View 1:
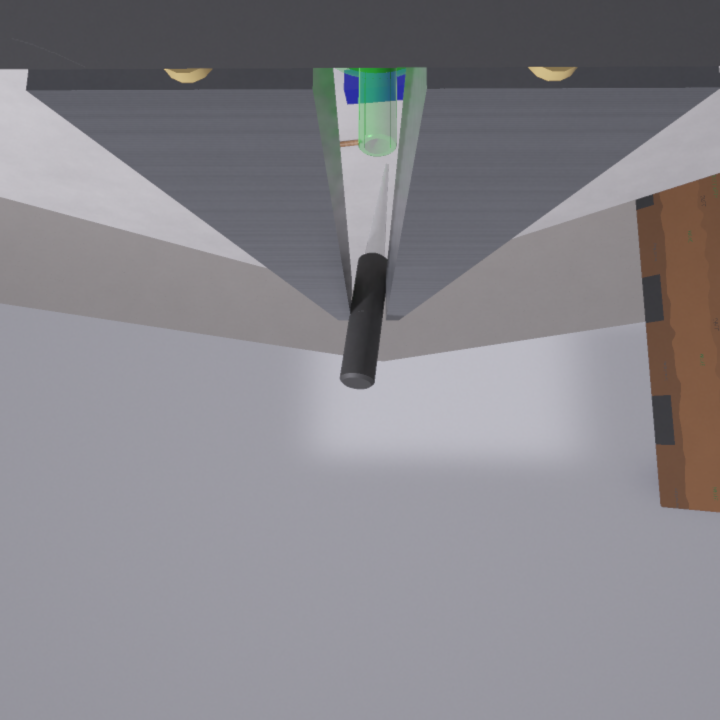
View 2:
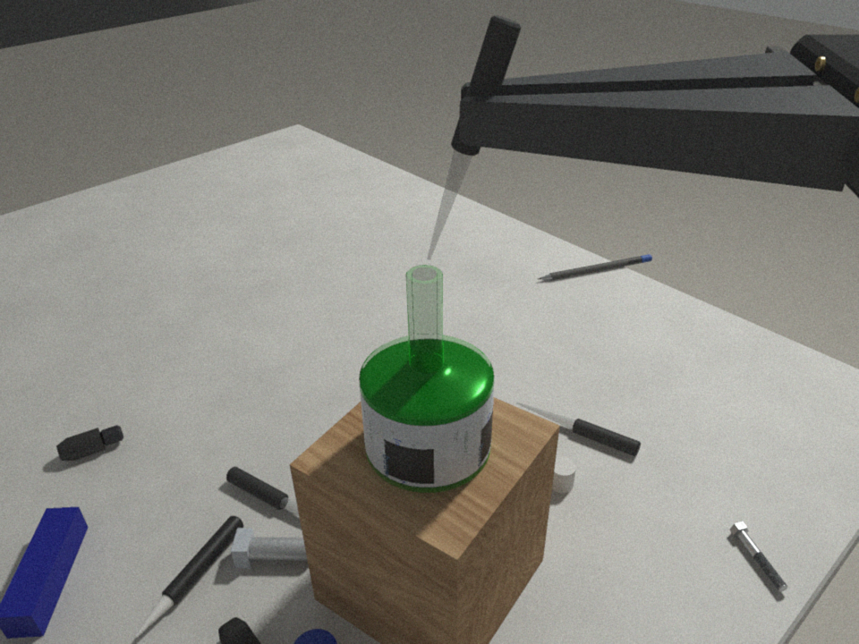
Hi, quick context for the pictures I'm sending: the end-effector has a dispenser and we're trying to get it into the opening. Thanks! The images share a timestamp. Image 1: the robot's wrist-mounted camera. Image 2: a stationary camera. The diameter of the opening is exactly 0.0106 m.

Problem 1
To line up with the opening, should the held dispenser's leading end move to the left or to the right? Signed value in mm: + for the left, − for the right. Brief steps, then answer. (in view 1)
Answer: Tip at [387, 165], opening at [377, 146]
Gap along the axis ≈ 9.3 mm
Pushed straight in, it lands at [387, 143]
Its miss has a component of 9.5 px to the right
Scale that way ≈ 2.54 px/mm
Offset = 9.5 / 2.54 = 3.7 mm
Answer: 3.7

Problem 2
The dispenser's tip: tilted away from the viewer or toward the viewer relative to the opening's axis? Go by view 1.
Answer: away

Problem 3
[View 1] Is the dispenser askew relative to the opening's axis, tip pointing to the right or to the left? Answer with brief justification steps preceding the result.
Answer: Tip at [387, 165]
50 mm back along its center line: [372, 269]
If it were straight, that would be at [387, 289]
The difference has a component of 14.6 px to the left
At about 2.79 px/mm, that's 14.6 / 2.79 = 5.2 mm
Its back end leans asin(5.2 / 50) = 6° that way, so its tip points to the right
Answer: right

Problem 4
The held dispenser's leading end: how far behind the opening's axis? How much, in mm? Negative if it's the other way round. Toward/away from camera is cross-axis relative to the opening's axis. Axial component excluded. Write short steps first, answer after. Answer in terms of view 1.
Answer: View 1: tip at [387, 165], opening at [377, 146]
View 2: tip at [428, 259], opening at [424, 273]
Let g be the gap along the axis, d the offset away from view 1's camera, and s the offset to the right in view 1
s ≈ 3.7 mm
In view 1 it looks 6.7 mm out along the axis: 0.85 g + 0.53 d - 0.01 s = 6.7
In view 2 it looks 1.9 mm across the axis (right is positive): -1.0 d - 0.05 s = 1.9
Solving: g = 9.2 mm, d = -2.1 mm
Answer: -2.1
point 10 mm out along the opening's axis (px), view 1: [377, 169]
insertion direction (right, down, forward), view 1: [0.01, -0.99, 0.15]
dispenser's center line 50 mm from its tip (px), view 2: [467, 140]
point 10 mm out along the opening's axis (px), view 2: [423, 252]
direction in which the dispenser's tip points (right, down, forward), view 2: [-0.29, 0.83, 0.48]
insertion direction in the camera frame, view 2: [0.02, 0.81, 0.58]
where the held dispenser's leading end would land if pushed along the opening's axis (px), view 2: [429, 278]

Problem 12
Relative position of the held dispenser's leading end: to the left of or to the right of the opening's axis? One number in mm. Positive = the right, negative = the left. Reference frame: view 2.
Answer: 1.9
